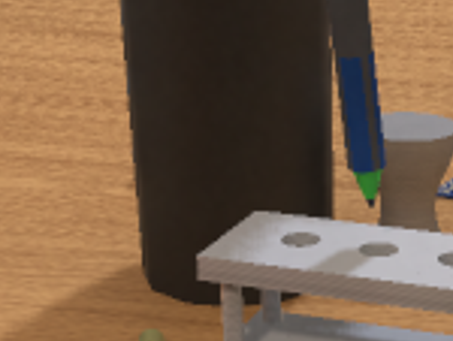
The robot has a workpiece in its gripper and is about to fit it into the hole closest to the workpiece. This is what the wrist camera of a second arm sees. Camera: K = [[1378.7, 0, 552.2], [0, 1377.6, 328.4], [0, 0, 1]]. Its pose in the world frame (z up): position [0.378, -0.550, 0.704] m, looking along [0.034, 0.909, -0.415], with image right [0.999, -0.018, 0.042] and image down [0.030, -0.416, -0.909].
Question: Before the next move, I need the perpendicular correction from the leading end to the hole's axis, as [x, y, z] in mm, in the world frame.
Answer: [1.9, -4.0, 0.0]
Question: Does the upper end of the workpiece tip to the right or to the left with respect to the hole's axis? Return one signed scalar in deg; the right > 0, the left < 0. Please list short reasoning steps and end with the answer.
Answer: Leading end at [371, 207]
30 mm back along its center line: [357, 88]
If it were straight, that would be at [370, 84]
The difference has a component of 12.2 px to the left
At about 4.39 px/mm, that's 12.2 / 4.39 = 2.8 mm
Its upper end leans asin(2.8 / 30) = 5° that way, so its leading end points to the right
Answer: -5
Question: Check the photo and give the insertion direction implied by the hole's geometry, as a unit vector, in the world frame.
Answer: [0.00, 0.00, -1.00]
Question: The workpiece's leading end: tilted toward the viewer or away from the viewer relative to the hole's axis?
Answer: away
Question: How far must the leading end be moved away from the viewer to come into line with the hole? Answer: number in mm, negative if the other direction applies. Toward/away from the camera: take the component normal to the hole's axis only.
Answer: -4.2
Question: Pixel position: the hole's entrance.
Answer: [378, 249]
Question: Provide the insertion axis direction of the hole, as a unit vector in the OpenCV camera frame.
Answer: [-0.04, 0.91, 0.41]
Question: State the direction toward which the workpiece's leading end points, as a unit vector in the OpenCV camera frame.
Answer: [0.04, 0.87, 0.49]
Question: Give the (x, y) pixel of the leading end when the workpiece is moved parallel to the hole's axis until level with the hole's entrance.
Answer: [372, 243]
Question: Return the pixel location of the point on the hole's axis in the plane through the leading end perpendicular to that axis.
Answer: [378, 213]
